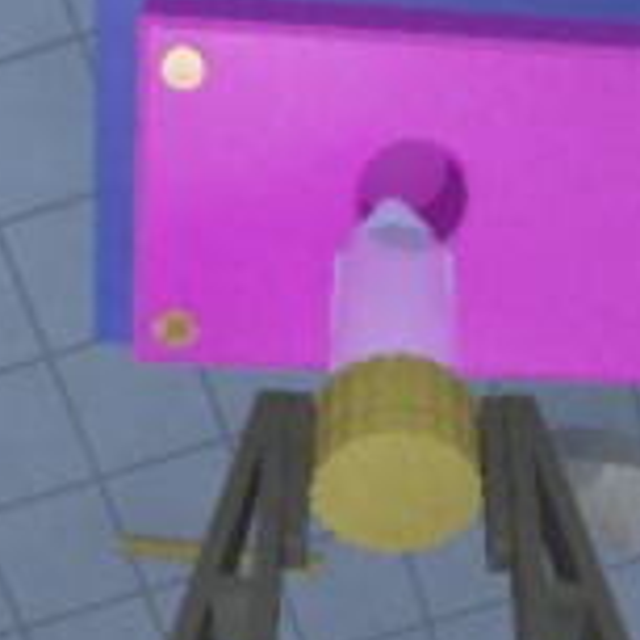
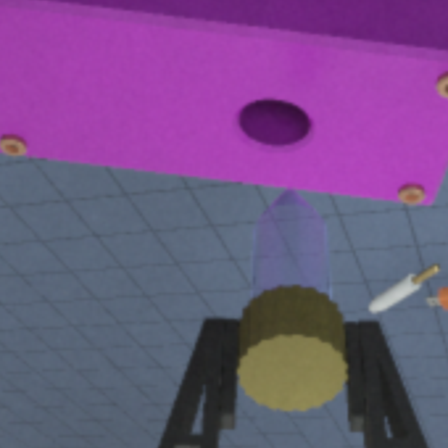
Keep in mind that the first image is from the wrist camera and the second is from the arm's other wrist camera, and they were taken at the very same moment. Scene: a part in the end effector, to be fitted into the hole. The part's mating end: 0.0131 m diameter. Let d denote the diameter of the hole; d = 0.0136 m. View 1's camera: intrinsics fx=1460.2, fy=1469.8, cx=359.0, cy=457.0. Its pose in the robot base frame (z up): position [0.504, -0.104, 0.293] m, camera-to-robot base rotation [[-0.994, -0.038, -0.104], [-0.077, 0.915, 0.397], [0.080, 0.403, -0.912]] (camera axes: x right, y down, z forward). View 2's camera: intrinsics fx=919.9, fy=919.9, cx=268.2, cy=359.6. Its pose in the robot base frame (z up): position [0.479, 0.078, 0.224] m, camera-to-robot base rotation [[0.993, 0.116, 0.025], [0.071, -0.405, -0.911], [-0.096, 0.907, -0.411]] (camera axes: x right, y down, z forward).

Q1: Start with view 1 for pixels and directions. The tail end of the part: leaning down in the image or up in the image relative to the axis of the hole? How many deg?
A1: down, 21°
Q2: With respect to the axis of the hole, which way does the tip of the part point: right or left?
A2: right
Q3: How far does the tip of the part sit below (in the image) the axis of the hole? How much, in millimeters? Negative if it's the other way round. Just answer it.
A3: -2.4
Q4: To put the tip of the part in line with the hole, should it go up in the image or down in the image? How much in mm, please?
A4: down, 2.4 mm
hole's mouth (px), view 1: (414, 201)
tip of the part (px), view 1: (392, 209)
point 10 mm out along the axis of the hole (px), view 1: (424, 221)
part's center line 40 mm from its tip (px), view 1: (395, 452)
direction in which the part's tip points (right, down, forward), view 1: [0.01, -0.70, 0.71]
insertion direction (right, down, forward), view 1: [-0.08, -0.40, 0.91]
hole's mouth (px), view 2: (273, 127)
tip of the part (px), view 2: (289, 196)
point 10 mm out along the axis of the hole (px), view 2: (268, 171)
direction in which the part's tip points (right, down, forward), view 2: [0.01, -0.70, 0.71]
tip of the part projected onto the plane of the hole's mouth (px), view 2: (295, 137)
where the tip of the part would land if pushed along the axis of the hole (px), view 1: (381, 182)
